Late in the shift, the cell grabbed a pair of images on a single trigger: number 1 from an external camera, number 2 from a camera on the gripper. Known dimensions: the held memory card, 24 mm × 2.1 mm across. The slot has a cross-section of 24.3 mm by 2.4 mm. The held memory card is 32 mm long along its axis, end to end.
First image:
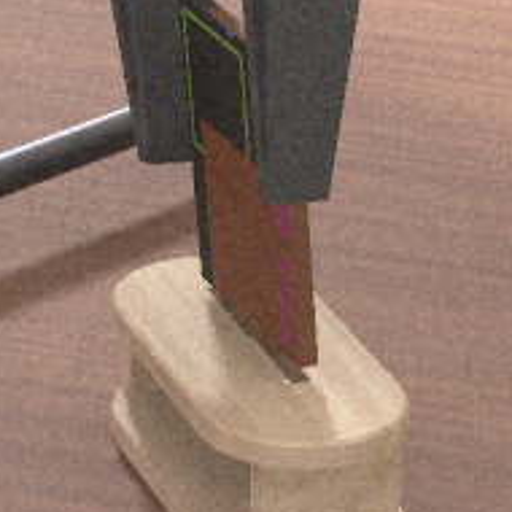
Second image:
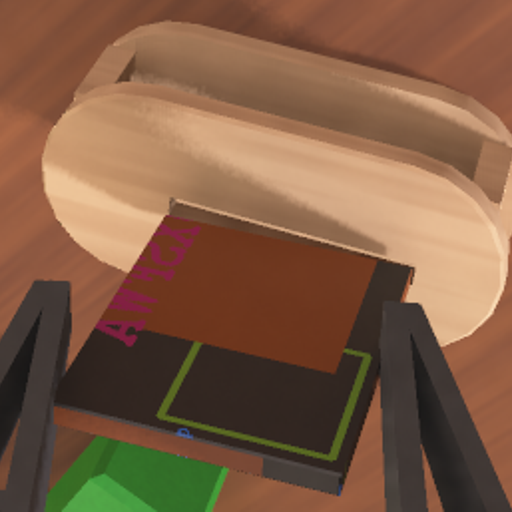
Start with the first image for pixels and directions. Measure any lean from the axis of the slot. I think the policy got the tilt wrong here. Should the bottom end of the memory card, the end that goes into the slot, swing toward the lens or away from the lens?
toward
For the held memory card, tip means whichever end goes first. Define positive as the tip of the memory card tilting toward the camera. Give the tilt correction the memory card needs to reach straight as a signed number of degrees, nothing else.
2.3
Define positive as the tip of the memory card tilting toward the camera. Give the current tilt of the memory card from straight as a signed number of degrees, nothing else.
-2.3
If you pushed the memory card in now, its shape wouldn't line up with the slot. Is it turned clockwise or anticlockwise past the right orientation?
It's turned anticlockwise past it.
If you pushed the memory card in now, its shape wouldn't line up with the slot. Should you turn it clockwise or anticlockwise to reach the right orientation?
Turn it clockwise.
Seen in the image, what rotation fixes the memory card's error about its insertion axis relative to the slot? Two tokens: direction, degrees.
clockwise 4.0
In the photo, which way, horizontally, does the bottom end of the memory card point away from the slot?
Right
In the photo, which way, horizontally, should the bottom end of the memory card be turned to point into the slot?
Left
